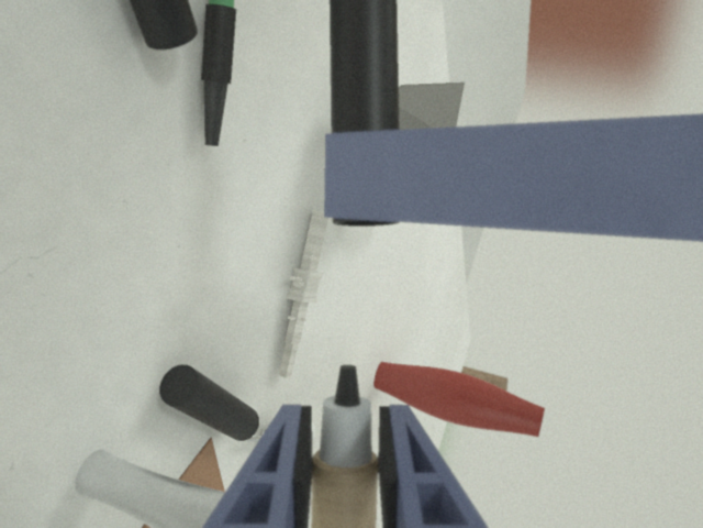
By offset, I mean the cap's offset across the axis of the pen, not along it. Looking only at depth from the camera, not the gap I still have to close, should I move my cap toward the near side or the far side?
Toward the near side.
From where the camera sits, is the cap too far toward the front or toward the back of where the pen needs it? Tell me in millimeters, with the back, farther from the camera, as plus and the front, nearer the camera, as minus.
+4.4 mm
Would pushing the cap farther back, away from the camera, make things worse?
Yes
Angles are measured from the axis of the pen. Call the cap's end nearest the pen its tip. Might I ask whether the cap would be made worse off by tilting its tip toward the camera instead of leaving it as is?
Yes
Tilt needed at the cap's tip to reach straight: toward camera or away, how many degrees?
Away, 8.7°
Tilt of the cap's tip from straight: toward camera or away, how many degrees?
Toward, 8.7°
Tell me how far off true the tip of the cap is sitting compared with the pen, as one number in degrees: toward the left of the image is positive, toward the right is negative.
-2.6°
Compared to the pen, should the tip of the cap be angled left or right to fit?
Left.
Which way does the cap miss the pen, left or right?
right
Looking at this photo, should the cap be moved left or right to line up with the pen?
It should be moved left.
